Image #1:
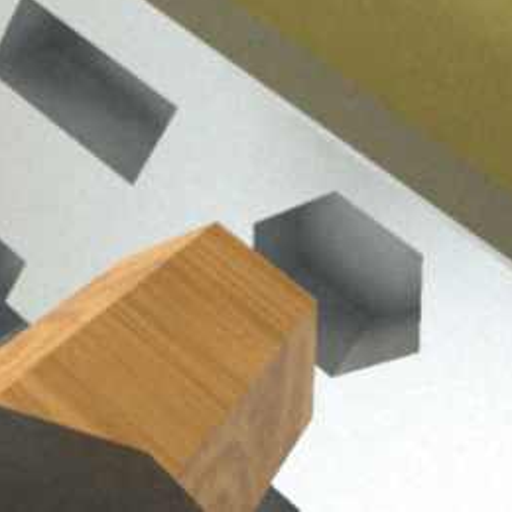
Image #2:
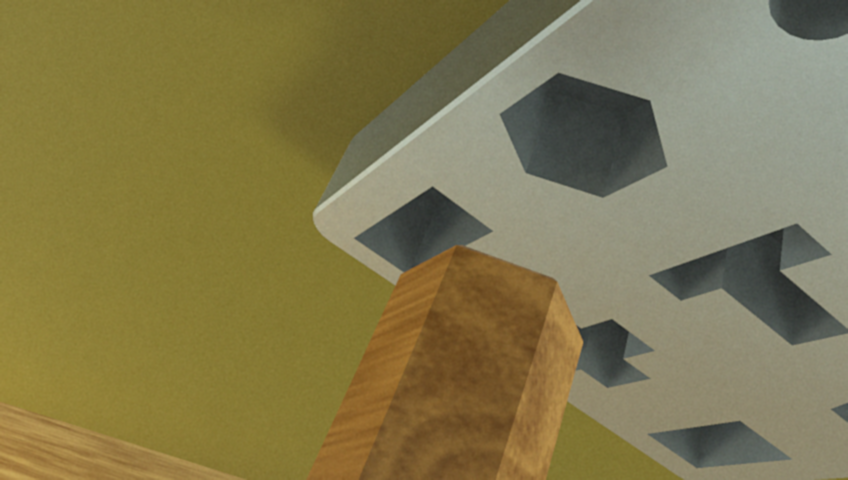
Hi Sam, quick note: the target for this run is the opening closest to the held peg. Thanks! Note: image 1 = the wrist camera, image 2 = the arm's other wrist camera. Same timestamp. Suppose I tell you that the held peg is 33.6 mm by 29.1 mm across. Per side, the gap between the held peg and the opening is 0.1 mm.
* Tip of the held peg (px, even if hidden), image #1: (217, 331)
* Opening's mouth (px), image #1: (333, 285)
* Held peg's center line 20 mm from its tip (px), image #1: (158, 392)
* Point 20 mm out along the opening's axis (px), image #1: (294, 332)
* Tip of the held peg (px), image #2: (492, 302)
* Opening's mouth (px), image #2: (582, 140)
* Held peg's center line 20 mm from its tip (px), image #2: (455, 402)
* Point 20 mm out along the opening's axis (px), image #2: (558, 218)
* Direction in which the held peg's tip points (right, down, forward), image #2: [0.35, -0.76, 0.55]
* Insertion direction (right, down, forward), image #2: [0.33, -0.78, 0.54]
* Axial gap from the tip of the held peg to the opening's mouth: 37.8 mm
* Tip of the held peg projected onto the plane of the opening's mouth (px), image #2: (544, 147)
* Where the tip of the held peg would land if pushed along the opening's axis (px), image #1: (303, 243)
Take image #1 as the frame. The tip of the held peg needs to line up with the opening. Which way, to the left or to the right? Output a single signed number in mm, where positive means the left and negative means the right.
-5.5
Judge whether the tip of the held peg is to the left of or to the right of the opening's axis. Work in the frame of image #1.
Left
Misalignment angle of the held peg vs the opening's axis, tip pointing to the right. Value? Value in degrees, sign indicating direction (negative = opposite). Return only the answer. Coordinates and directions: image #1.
-1
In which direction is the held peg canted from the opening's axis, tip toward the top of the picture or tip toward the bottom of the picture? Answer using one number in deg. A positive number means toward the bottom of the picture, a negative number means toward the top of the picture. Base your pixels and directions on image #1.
1
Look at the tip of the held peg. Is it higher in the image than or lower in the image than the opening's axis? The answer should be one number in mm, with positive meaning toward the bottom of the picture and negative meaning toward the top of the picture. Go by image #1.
-6.4
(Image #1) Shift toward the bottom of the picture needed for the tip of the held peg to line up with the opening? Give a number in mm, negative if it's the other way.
6.4
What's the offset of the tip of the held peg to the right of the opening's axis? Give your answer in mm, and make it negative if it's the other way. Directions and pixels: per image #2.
-6.7
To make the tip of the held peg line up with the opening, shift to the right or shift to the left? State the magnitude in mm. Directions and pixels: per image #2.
6.7 mm right
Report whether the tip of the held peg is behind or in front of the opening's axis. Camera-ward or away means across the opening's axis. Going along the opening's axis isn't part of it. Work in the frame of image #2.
Behind
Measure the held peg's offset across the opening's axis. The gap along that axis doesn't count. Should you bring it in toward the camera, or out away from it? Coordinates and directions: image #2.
In toward the camera
